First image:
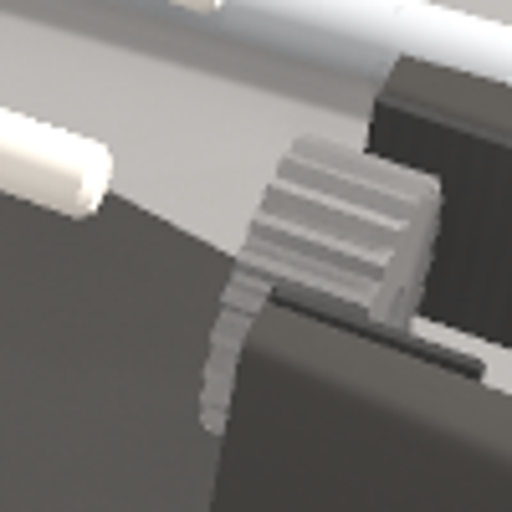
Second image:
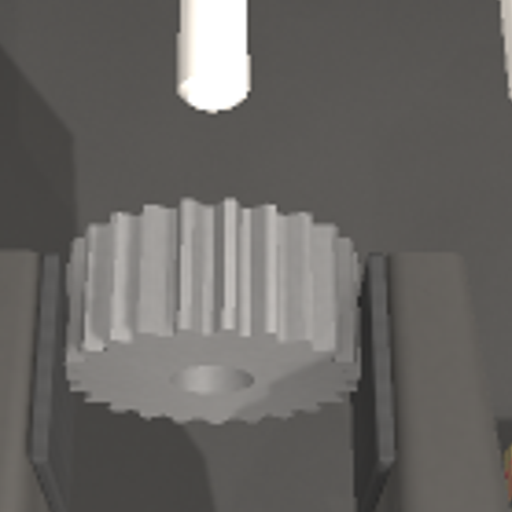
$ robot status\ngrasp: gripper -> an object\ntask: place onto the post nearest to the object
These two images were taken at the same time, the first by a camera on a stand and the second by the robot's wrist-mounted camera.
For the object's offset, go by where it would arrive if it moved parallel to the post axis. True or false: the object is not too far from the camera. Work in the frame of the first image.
False
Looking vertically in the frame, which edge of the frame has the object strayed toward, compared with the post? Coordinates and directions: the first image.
The bottom edge
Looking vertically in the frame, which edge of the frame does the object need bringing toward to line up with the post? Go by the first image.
The top edge
